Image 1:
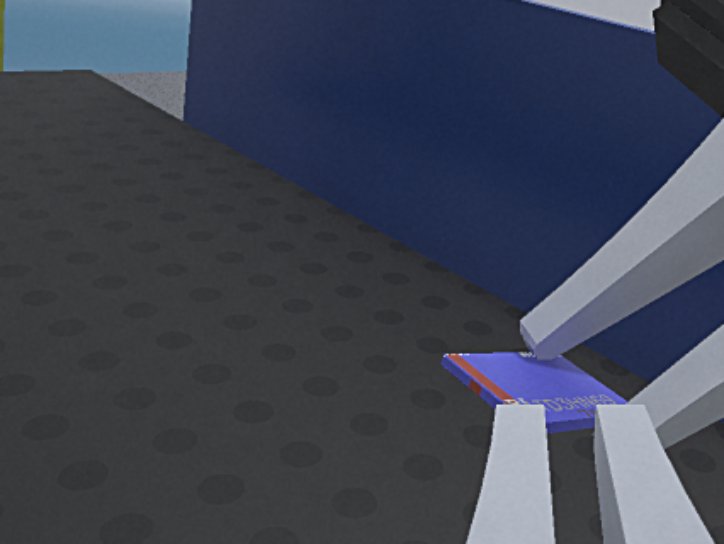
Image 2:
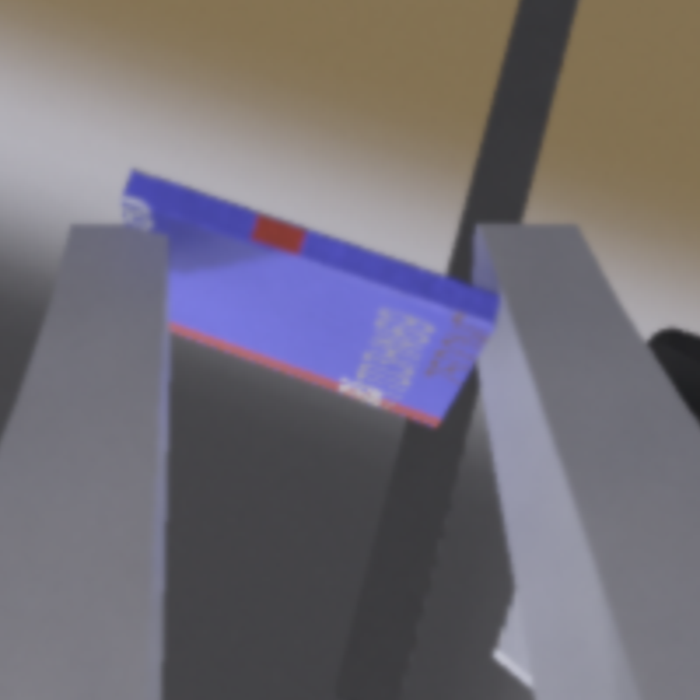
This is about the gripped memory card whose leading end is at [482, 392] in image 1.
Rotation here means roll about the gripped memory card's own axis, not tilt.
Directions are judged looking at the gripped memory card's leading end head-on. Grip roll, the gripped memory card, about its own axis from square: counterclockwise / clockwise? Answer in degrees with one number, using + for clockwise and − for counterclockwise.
-19

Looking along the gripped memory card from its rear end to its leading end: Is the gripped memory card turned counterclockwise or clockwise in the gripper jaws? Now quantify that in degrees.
clockwise, 19°

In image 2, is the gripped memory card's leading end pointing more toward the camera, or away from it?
away
